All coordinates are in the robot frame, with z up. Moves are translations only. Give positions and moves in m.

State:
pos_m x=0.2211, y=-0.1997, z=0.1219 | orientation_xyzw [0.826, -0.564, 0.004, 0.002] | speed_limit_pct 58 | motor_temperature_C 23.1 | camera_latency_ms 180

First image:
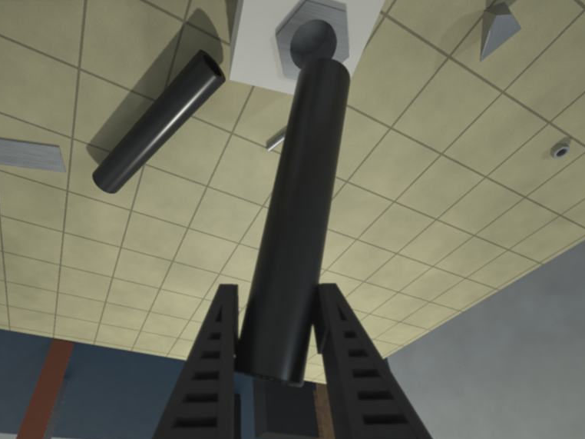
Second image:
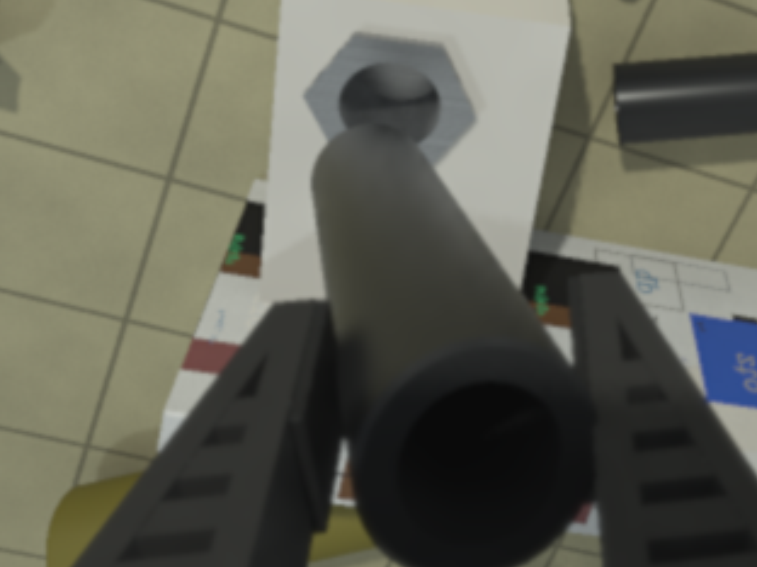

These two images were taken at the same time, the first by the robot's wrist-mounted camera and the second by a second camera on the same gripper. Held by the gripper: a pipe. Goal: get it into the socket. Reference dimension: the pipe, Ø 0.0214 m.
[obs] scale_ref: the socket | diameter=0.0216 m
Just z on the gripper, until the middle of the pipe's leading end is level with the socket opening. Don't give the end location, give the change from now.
x=0.0000, y=0.0000, z=-0.0318
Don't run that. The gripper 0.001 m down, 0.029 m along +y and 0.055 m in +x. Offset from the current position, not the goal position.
x=0.0550, y=0.0290, z=-0.0010
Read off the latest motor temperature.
23.1 C
